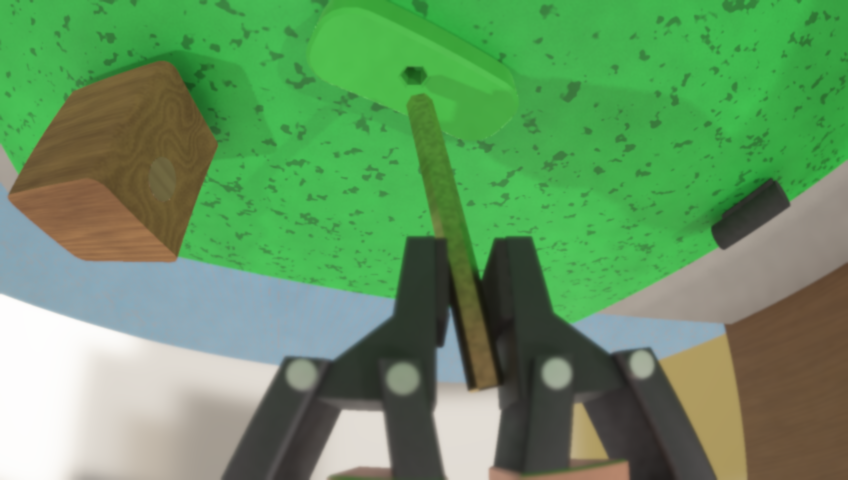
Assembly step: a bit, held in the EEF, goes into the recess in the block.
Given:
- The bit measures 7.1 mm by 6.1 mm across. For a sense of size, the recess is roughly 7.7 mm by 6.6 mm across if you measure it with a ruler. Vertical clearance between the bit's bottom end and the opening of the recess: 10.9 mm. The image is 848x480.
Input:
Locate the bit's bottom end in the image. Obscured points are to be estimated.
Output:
(419, 101)
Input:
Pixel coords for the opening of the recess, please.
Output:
(414, 77)
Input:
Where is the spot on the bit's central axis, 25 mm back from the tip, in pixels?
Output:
(438, 177)
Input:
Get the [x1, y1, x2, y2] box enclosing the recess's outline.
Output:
[401, 67, 426, 86]
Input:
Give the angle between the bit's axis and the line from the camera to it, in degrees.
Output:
45
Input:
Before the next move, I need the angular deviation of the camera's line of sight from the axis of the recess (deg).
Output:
36
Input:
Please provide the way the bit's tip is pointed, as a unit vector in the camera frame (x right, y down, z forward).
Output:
[-0.18, -0.89, 0.43]
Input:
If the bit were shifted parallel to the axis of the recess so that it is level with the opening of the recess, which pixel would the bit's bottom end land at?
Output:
(419, 77)
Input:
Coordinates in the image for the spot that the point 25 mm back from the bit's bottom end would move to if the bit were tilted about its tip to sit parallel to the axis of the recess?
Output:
(418, 172)
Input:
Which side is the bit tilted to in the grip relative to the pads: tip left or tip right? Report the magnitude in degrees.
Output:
10° left
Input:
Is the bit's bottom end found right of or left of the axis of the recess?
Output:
Right
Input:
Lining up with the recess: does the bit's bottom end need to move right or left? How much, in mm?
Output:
1.5 mm left
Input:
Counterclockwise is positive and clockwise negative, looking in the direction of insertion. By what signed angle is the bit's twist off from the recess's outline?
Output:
+8°
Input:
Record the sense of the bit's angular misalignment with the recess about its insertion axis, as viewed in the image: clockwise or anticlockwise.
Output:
anticlockwise
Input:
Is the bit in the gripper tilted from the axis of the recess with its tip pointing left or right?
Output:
Left
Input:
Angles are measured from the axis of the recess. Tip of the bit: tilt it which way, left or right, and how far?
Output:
10° to the right
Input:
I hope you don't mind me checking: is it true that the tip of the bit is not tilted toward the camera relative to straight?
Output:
No
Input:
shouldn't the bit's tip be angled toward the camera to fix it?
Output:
no
